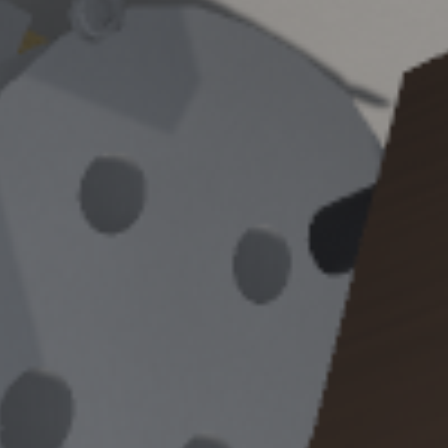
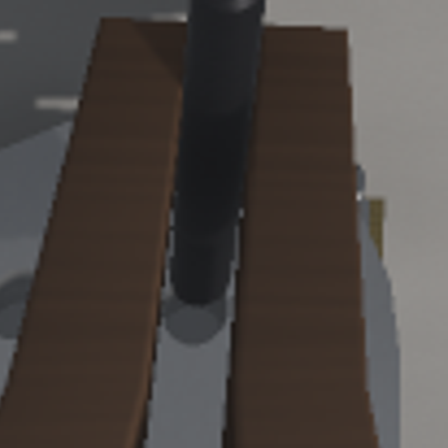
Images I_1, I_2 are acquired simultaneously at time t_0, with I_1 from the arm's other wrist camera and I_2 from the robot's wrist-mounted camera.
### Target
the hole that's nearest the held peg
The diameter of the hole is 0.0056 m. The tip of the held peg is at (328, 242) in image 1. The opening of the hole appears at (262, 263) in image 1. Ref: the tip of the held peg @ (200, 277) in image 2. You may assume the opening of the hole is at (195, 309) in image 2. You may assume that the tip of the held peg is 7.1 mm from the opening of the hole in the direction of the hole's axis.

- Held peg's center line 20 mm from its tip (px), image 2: (212, 156)
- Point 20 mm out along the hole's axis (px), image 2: (210, 213)
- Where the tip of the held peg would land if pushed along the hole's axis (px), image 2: (195, 309)
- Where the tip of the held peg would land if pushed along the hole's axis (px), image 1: (262, 263)

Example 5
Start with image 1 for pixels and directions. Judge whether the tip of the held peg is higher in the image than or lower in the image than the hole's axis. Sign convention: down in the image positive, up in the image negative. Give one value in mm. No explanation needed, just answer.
0.0

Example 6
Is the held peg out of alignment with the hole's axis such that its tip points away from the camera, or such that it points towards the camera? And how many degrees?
1° towards
